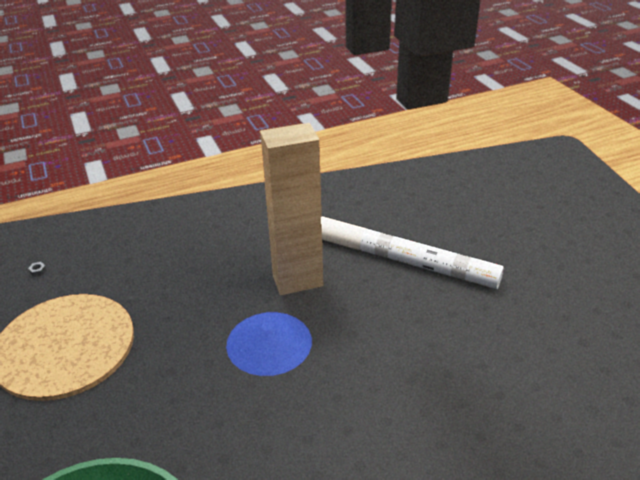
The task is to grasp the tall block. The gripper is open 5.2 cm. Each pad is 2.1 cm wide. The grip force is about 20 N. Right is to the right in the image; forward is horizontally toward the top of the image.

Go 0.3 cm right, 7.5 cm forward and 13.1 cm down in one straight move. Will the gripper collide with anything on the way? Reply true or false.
false
